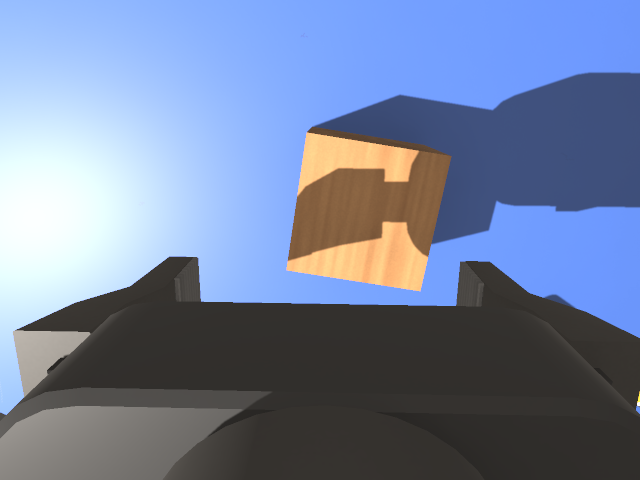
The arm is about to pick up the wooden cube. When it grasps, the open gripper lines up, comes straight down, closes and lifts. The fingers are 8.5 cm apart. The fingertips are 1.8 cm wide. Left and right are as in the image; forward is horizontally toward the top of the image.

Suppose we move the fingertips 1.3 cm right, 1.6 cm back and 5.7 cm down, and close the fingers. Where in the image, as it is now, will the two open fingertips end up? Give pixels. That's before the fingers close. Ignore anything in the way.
(263, 270) and (450, 273)

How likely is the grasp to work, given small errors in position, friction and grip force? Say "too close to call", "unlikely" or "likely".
unlikely
